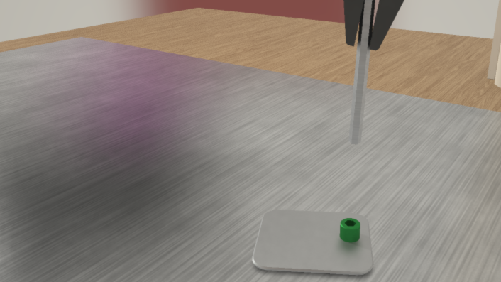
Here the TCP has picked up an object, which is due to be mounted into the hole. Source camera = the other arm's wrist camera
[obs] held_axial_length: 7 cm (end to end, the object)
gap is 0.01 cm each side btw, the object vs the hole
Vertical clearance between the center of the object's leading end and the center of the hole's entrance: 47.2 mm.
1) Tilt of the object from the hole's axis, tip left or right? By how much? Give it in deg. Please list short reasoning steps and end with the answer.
Tip at (354, 142)
50 mm back along its center line: (364, 43)
If it were straight, that would be at (359, 42)
The difference has a component of 4.5 px right
At about 2.21 px/mm, that's 4.5 / 2.21 = 2.0 mm
Its tail end leans asin(2.0 / 50) = 2° that way, so its tip points left
Answer: left, 2°

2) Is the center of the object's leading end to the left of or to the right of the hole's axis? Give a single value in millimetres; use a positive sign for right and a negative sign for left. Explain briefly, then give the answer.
Tip at (354, 142), hole at (350, 223)
Gap along the axis ≈ 47.2 mm
Pushed straight in, it lands at (350, 223)
Its miss has a component of 0.0 px right
Scale that way ≈ 1.89 px/mm
Offset = 0.0 / 1.89 = 0.0 mm
Answer: 0.0

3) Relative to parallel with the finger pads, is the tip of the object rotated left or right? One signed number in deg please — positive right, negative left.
7

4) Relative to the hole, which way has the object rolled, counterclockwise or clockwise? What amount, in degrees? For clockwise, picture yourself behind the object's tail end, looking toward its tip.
Can't tell exactly from this view: probably between 35° clockwise and 2° counterclockwise. A closer look or another angle would help.

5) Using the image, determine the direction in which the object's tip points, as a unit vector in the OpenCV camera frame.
[-0.04, 0.92, 0.39]
